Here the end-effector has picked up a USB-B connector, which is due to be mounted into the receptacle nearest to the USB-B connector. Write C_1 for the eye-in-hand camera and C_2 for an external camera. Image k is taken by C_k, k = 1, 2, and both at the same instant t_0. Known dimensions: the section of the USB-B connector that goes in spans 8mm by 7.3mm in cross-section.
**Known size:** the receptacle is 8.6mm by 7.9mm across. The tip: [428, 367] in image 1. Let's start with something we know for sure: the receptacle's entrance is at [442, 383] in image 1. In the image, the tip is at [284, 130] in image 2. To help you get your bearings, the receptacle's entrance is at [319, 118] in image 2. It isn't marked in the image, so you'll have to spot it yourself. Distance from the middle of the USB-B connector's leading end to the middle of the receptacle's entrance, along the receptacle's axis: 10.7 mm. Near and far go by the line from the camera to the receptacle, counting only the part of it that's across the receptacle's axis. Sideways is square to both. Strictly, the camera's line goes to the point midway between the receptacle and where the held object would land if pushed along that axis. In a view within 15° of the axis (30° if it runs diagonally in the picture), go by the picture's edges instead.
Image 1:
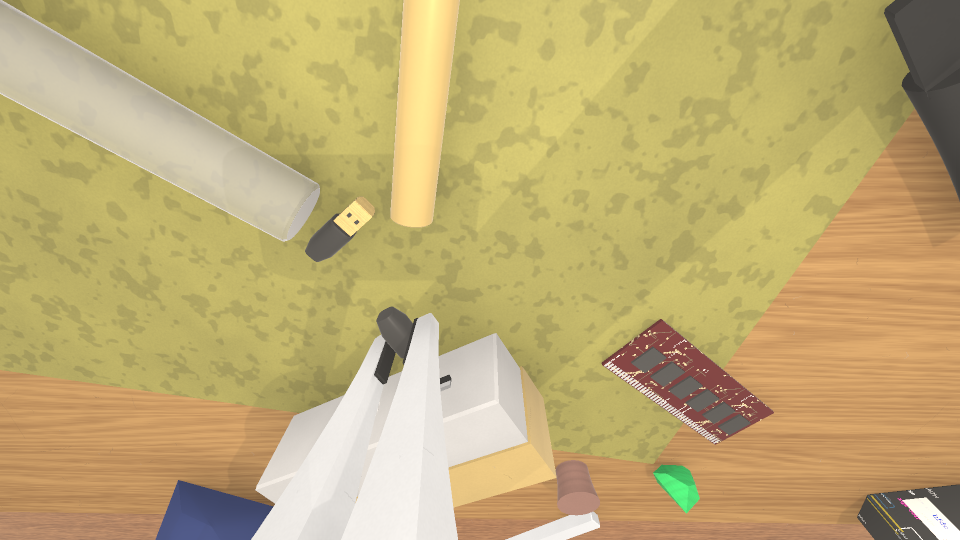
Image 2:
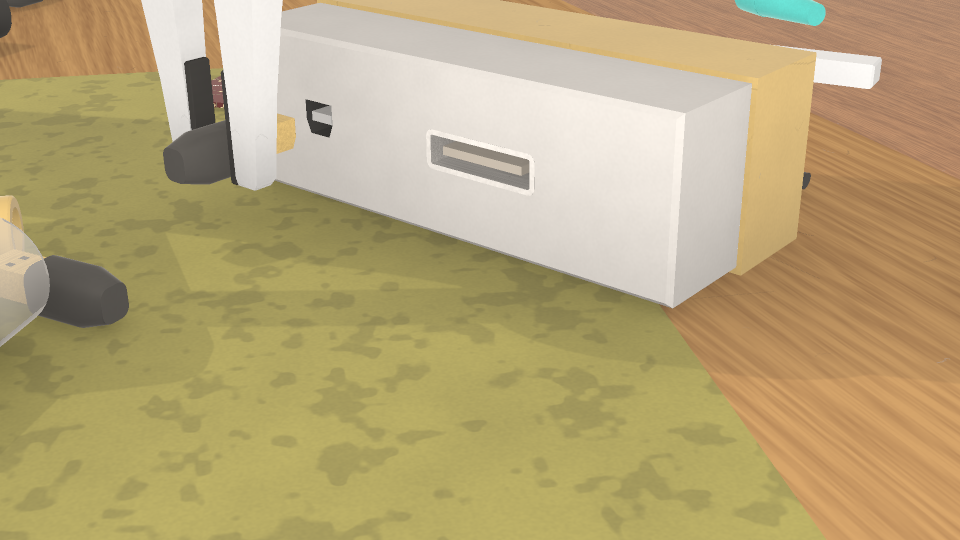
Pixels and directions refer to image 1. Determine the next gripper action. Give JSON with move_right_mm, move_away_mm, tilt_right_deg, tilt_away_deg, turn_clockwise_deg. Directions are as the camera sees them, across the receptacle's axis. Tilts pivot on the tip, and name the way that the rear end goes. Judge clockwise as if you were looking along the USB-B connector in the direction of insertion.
{"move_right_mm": 0.0, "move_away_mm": 0.0, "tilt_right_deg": 0, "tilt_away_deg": 0, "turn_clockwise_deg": 0}
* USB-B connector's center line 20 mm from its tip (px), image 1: [400, 333]
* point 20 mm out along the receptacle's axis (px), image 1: [416, 351]
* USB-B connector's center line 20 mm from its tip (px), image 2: [213, 153]
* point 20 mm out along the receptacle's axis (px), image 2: [252, 140]
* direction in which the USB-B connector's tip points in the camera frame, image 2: [0.64, -0.32, 0.70]
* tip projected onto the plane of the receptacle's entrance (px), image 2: [319, 118]
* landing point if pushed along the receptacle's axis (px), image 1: [442, 383]
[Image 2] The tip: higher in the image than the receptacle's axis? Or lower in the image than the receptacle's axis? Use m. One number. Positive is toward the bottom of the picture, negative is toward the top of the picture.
0.000
